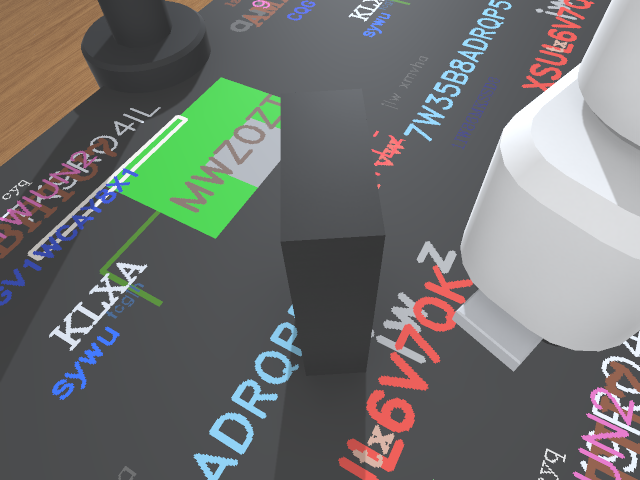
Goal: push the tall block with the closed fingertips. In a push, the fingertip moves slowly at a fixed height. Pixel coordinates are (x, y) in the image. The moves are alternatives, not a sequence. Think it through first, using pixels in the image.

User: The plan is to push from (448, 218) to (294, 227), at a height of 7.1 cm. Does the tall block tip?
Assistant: Center of mass: (329, 253)
The push is 7.1 cm up, and the edge of the base is 1.3 cm past the center of mass.
Tipping takes table friction over about 0.2, and most tables have more.
Answer: Yes

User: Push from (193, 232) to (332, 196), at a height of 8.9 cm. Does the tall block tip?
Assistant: Center of mass: (329, 253)
The push is 8.9 cm up, and the edge of the base is 1.5 cm past the center of mass.
Tipping takes table friction over about 0.2, and most tables have more.
Answer: Yes
